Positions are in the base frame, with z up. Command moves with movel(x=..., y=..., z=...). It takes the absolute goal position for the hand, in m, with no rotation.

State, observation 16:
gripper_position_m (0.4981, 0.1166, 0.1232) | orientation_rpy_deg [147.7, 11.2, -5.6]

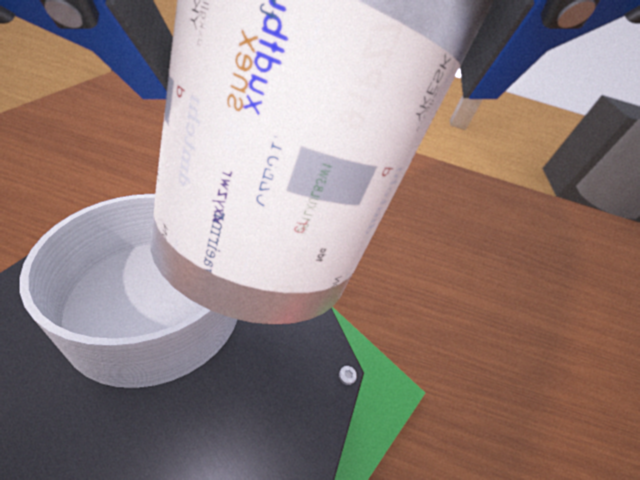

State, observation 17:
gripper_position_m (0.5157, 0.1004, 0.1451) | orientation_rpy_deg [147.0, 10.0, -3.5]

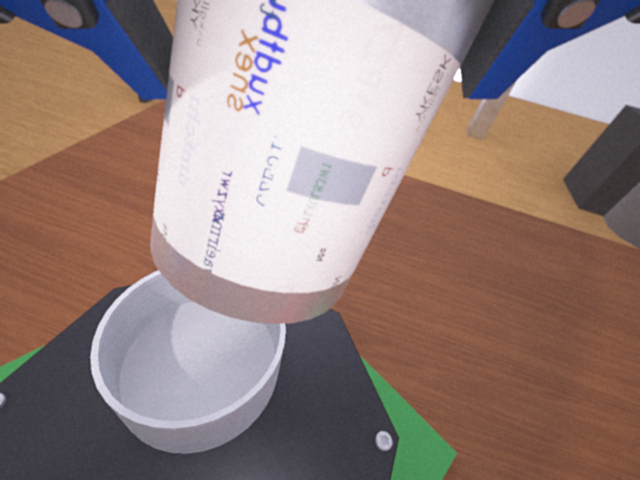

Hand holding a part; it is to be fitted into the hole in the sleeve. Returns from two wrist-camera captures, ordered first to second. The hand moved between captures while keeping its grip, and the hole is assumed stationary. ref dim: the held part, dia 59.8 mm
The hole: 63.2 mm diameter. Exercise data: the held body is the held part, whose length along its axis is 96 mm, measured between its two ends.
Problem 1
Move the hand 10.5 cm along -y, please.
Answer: movel(x=0.5157, y=-0.0046, z=0.1451)
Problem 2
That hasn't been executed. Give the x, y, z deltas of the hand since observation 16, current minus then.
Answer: (0.0176, -0.0162, 0.0219)
